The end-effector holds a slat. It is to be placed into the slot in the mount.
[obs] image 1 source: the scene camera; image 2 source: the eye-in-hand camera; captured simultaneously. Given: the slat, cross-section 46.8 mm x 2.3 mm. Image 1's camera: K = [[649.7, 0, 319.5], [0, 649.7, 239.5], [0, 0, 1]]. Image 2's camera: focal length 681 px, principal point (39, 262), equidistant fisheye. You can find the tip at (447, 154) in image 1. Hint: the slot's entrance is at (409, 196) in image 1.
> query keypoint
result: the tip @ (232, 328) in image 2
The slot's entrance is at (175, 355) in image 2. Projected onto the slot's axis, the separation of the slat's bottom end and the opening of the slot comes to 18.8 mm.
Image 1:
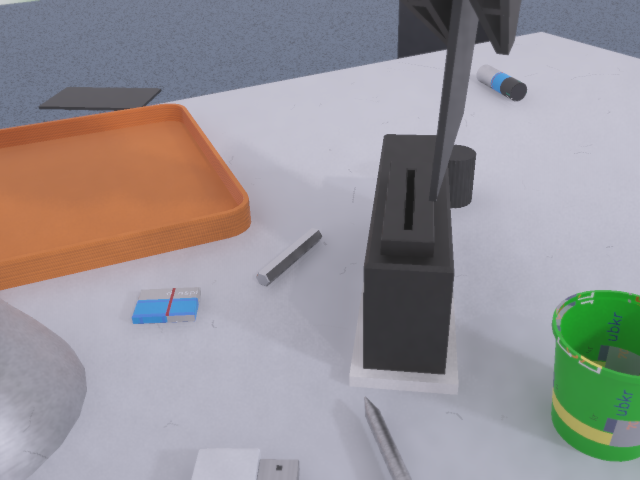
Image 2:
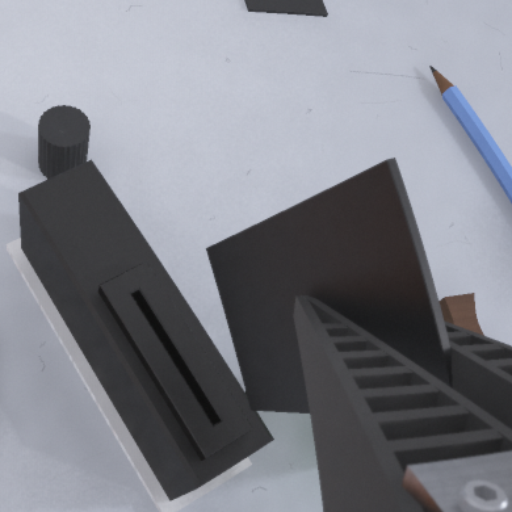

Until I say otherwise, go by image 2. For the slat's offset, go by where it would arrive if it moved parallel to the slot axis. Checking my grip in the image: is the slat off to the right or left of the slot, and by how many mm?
Right, 12.6 mm
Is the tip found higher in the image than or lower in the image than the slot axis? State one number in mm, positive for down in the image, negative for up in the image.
-1.7
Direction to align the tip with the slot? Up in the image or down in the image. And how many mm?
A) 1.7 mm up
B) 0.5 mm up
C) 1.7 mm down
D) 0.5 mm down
C
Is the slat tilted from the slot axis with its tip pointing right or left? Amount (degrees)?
10 deg left
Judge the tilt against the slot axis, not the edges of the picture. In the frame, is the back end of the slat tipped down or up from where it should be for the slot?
down
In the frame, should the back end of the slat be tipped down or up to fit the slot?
up
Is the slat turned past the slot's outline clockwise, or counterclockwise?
clockwise
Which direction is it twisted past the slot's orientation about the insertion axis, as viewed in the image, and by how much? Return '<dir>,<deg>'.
clockwise,12
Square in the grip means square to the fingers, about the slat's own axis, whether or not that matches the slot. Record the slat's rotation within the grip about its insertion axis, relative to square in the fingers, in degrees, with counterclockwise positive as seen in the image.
+16°
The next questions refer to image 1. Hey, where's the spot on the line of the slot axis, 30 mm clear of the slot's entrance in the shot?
(413, 117)
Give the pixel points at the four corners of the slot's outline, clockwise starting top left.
(407, 168), (415, 168), (412, 229), (403, 229)
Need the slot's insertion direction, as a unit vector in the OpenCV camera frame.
[0.03, 0.86, 0.52]
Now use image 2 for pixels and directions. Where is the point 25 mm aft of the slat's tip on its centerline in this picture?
(276, 320)
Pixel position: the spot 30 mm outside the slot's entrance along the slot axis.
(197, 321)
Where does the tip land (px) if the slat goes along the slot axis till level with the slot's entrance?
(216, 349)
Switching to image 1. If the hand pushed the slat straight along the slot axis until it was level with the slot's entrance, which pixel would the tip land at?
(443, 203)
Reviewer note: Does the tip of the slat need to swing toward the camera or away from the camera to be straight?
The tip needs to swing 18° toward the camera.
